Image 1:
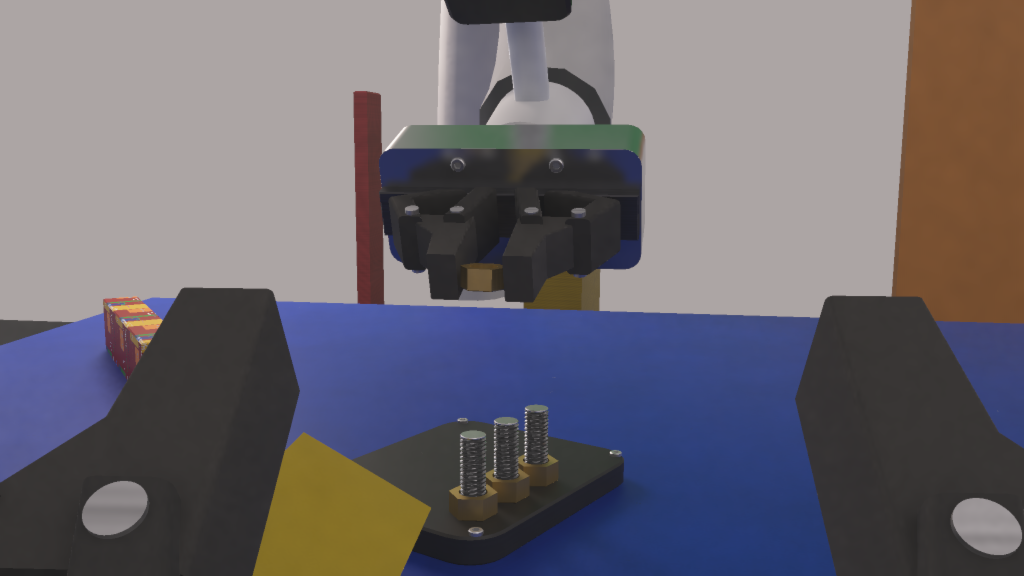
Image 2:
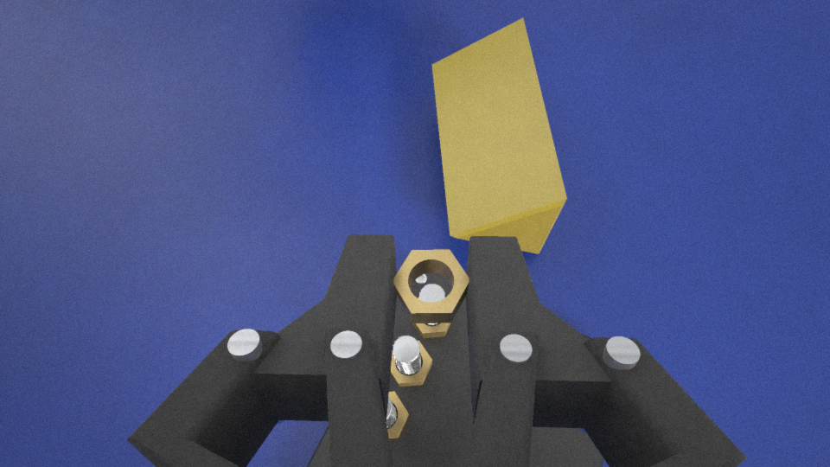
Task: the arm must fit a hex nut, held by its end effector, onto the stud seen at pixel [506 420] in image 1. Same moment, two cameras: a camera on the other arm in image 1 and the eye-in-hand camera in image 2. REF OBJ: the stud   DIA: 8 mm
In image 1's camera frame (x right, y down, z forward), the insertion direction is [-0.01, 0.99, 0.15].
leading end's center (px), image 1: (483, 288)
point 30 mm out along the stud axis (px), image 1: (506, 326)
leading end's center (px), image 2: (431, 292)
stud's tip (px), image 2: (406, 348)
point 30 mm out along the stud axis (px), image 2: (400, 317)
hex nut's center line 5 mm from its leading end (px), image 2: (431, 283)
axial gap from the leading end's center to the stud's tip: 42.0 mm
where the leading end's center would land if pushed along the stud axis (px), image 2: (431, 342)
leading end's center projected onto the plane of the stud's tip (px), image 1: (483, 420)

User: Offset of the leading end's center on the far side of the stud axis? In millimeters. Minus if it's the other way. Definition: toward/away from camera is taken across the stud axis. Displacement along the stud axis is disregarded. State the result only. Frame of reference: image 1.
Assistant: -0.4

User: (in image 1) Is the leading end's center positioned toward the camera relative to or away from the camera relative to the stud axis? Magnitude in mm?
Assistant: toward, 0.4 mm

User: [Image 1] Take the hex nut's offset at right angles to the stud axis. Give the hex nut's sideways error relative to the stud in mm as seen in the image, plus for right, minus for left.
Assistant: -7.3 mm

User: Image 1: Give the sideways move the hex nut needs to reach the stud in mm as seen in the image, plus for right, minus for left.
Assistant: +7.3 mm

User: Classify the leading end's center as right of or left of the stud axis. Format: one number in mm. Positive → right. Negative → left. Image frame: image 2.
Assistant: +7.1
